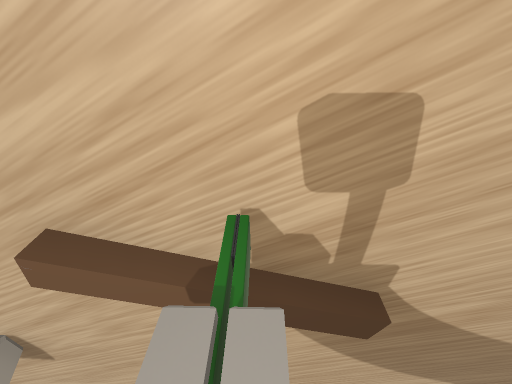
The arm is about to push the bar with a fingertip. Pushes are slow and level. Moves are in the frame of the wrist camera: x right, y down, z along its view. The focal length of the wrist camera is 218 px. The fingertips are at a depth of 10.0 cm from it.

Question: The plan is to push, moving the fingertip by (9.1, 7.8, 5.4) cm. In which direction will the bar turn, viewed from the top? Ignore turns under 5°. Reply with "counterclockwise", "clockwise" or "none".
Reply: clockwise

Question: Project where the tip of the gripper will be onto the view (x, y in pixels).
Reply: (374, 328)

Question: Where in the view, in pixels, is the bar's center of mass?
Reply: (224, 290)

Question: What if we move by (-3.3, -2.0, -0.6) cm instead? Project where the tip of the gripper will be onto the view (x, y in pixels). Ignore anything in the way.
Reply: (162, 189)

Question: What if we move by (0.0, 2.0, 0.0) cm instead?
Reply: (239, 275)

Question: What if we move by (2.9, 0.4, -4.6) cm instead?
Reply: (343, 282)

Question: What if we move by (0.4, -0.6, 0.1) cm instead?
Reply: (248, 218)
